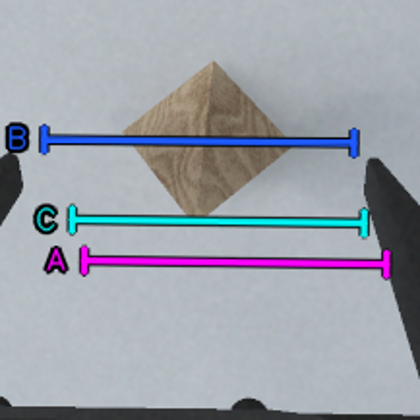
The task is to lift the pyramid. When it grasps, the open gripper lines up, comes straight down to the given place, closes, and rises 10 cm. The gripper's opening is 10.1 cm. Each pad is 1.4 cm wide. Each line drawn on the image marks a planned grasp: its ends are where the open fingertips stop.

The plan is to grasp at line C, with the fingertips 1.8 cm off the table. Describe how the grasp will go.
It slips out as the fingers close.
